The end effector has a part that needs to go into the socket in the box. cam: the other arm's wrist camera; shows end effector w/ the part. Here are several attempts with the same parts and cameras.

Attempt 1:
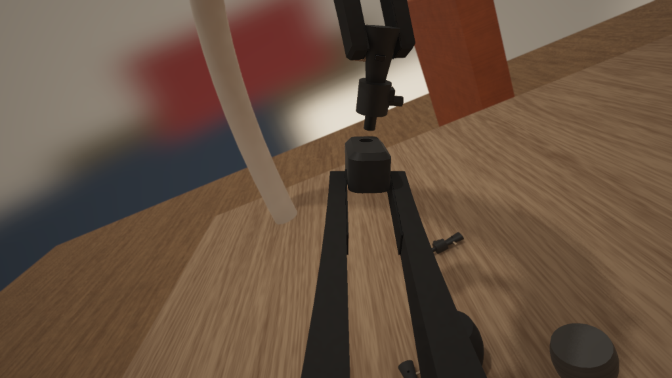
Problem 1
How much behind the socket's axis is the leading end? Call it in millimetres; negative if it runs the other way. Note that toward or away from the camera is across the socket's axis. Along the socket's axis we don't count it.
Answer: 10.8
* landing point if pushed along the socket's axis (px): (369, 134)

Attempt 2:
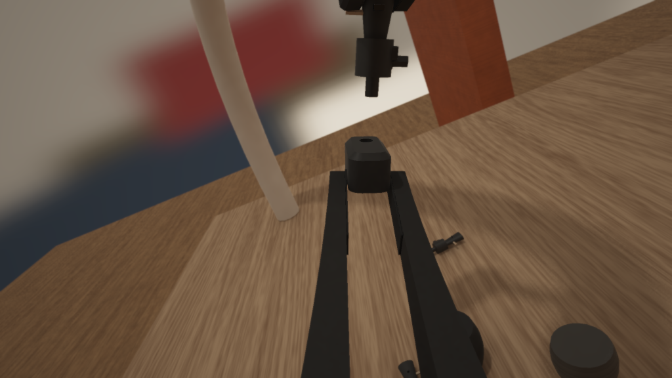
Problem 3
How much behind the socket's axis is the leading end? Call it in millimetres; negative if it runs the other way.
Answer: -6.2
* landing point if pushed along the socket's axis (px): (370, 143)

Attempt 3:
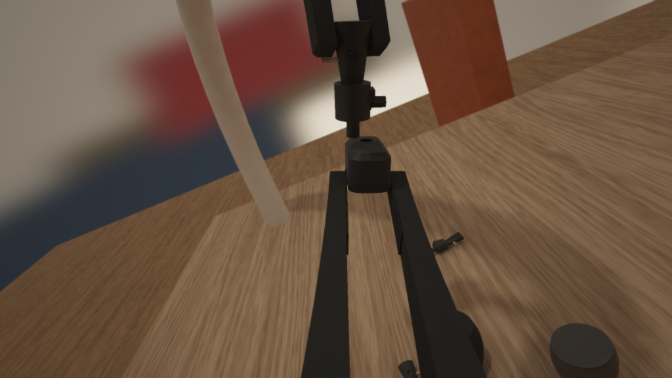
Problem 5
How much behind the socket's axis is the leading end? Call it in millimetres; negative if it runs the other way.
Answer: -8.1
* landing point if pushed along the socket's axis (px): (353, 145)

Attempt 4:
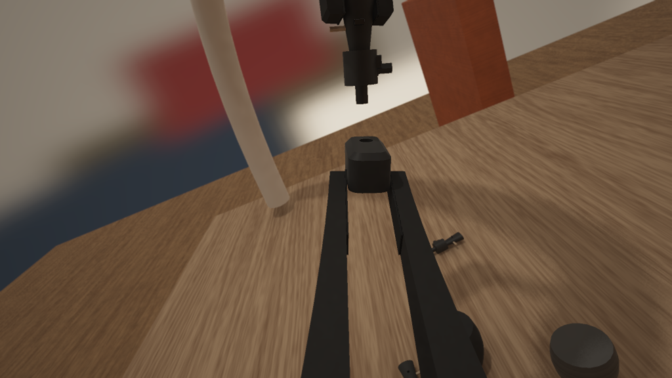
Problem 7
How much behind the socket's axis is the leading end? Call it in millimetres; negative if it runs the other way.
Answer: 4.6
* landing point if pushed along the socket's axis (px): (361, 137)

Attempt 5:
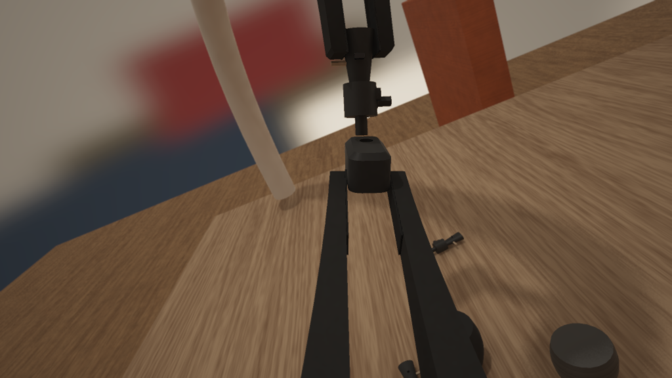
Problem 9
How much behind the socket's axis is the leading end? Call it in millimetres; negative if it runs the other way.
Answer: -0.8
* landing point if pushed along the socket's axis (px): (361, 140)

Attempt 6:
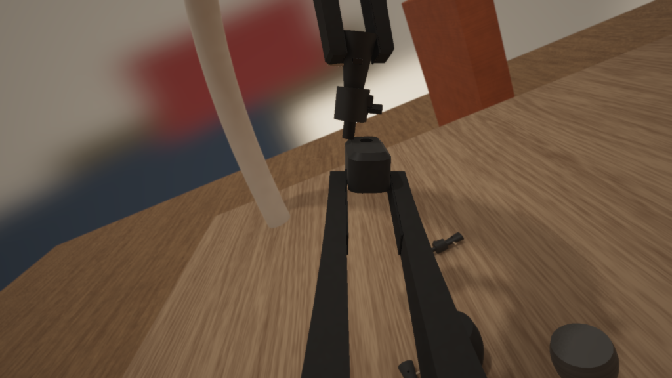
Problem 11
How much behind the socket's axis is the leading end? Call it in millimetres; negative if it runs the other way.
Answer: 1.5
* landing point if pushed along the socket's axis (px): (348, 139)

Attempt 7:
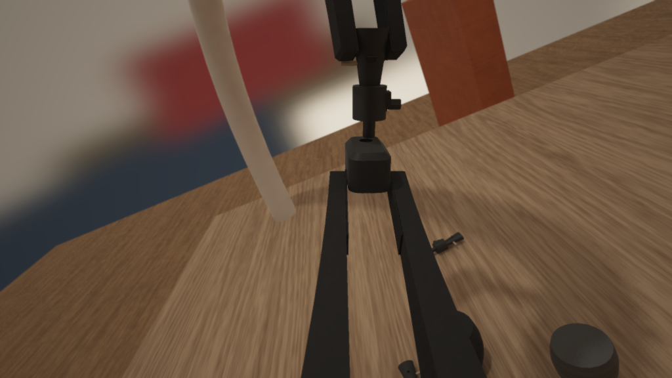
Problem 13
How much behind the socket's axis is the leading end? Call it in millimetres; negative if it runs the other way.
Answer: 0.5
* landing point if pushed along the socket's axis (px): (368, 140)

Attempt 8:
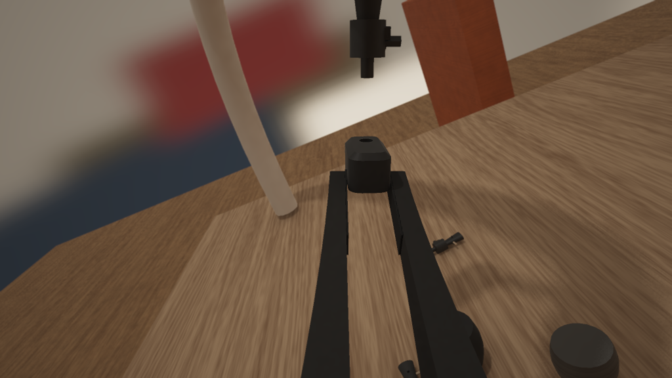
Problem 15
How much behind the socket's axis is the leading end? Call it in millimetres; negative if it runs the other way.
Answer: 0.0
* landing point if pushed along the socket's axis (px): (366, 140)
